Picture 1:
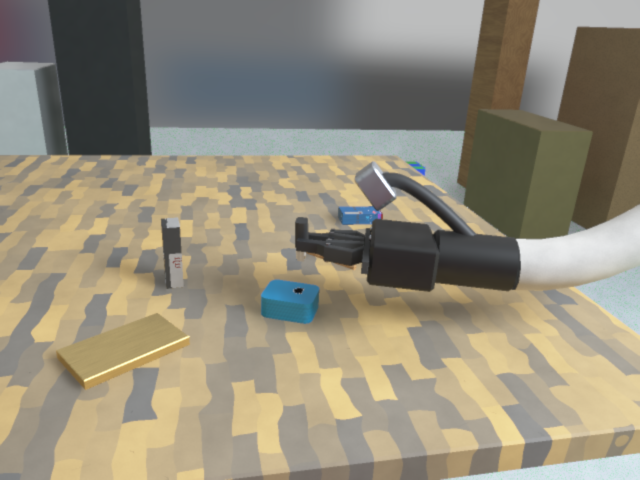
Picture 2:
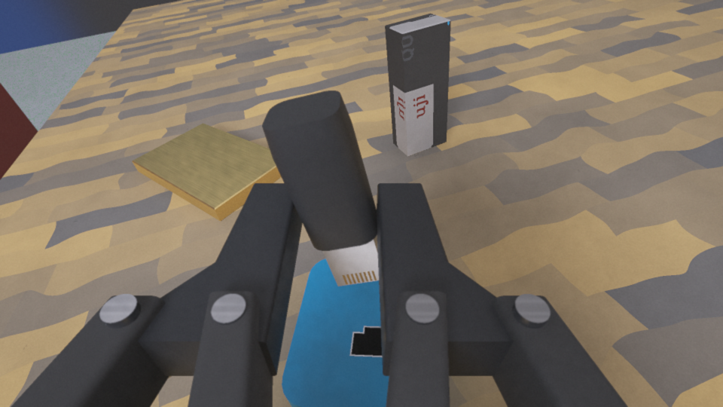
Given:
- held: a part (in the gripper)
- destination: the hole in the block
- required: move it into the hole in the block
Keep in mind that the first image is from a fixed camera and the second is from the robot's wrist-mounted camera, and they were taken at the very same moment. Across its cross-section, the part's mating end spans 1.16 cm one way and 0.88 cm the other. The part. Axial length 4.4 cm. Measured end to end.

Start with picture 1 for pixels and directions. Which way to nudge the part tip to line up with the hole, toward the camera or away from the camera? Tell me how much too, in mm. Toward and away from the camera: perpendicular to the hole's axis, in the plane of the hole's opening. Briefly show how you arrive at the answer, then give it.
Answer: Picture 1: tip at [301, 258], hole at [299, 290]
Picture 2: tip at [361, 272], hole at [371, 344]
Let g be the gap along the axis, d the offset away from picture 1's camera, and s the offset to the right in picture 1
s ≈ 1.4 mm
In picture 1 it looks 32.9 mm out along the axis: 0.88 g + 0.47 d = 32.9
In picture 2 it looks 1.0 mm across the axis (right is positive): 1.0 d - 0.02 s = 1.0
Solving: g = 36.8 mm, d = 1.0 mm
So: 1.0 mm toward
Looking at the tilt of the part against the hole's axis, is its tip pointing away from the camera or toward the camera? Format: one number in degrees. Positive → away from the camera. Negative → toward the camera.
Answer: 7
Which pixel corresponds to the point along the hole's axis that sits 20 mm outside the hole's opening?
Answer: [299, 273]
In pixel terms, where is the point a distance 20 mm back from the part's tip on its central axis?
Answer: [301, 241]
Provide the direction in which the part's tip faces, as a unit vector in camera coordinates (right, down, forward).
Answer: [-0.01, 0.87, 0.48]
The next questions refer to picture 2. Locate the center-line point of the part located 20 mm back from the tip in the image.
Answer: [339, 212]
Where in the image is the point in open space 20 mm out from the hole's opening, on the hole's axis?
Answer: [364, 307]
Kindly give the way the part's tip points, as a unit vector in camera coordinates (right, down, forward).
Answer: [0.23, 0.75, 0.62]
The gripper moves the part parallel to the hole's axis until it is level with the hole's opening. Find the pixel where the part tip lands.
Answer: [375, 347]
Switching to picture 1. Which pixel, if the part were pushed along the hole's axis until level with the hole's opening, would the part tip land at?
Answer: [300, 290]
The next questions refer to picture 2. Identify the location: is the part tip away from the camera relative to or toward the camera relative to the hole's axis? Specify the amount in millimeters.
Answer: 1.4 mm toward
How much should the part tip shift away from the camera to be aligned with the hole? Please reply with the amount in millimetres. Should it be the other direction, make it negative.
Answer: 1.4
